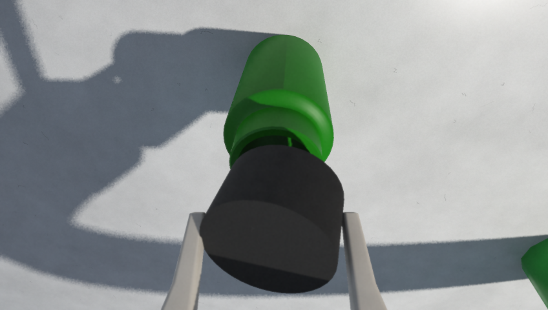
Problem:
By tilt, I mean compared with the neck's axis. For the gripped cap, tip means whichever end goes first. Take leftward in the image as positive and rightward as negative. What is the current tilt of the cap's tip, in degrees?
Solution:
-11°
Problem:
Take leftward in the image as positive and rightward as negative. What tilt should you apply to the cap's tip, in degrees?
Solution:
11°
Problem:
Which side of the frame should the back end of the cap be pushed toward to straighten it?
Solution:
Right
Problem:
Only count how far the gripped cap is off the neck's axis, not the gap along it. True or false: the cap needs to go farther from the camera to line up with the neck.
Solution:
False
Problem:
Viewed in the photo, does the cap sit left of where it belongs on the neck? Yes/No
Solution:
No
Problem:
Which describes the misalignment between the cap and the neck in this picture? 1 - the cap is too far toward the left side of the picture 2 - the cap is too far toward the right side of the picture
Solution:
2
